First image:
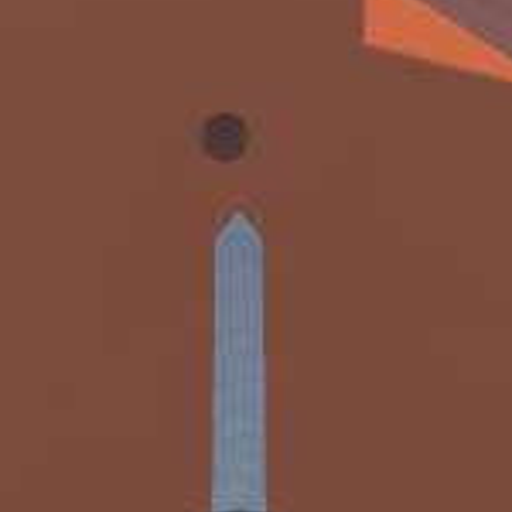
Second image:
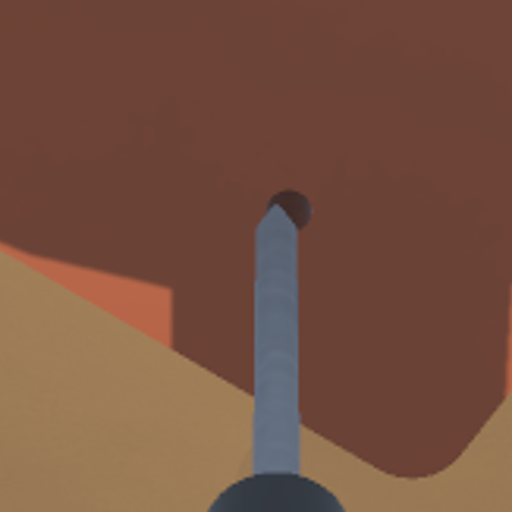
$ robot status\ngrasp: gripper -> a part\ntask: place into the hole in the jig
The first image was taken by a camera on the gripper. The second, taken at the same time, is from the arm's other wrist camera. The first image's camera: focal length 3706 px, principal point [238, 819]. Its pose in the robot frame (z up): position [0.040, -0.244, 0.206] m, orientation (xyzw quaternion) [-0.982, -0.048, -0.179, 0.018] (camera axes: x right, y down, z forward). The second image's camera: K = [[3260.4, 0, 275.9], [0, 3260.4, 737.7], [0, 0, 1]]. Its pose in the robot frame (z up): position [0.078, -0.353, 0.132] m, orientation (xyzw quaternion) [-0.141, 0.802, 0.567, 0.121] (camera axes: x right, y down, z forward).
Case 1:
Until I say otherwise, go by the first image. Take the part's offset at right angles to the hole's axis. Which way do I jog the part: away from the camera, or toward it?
toward
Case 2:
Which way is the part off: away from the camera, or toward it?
away
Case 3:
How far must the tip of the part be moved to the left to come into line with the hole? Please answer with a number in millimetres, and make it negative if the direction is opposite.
0.6
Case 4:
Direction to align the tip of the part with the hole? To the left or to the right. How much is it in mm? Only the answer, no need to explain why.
0.6 mm left
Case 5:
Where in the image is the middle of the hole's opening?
[224, 137]
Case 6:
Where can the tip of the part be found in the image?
[238, 215]
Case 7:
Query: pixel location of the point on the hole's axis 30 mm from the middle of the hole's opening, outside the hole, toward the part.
[221, 468]
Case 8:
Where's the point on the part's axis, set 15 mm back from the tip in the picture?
[238, 376]
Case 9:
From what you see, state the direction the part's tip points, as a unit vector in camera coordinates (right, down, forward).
[0.00, -0.56, 0.83]
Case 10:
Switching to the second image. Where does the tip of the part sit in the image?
[276, 206]
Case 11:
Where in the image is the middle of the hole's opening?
[288, 211]
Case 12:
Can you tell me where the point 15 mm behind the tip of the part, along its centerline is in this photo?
[276, 350]
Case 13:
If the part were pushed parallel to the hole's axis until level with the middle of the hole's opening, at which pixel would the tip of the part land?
[276, 174]
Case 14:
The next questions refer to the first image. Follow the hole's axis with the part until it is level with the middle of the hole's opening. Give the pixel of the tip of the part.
[238, 179]
